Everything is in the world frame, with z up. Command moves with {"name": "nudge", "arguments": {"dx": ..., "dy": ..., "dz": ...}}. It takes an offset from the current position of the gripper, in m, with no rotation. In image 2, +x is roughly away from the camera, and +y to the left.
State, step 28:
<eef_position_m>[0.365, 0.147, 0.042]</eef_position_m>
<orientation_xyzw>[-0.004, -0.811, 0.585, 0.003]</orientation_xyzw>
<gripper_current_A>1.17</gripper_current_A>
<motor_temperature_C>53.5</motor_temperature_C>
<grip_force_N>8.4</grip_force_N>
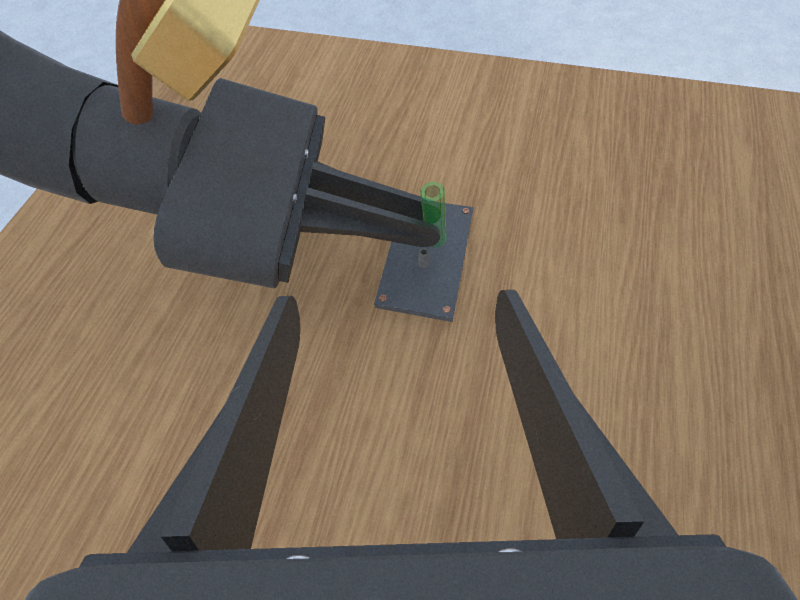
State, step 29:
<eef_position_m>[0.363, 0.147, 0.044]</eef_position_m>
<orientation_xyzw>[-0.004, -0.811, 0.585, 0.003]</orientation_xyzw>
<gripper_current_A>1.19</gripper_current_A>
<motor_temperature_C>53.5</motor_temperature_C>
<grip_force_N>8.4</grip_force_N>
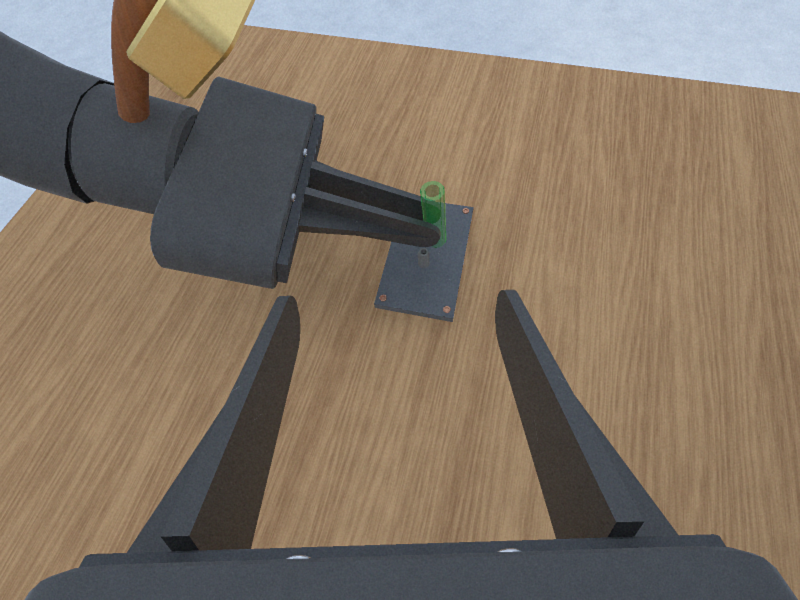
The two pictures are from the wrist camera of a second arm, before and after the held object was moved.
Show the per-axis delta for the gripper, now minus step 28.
[-0.002, 0.000, 0.002]
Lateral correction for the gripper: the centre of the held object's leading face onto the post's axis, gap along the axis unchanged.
{"name": "nudge", "arguments": {"dx": -0.006, "dy": 0.008, "dz": 0.000}}
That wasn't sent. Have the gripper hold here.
{"name": "nudge", "arguments": {"dx": 0.000, "dy": 0.000, "dz": 0.000}}
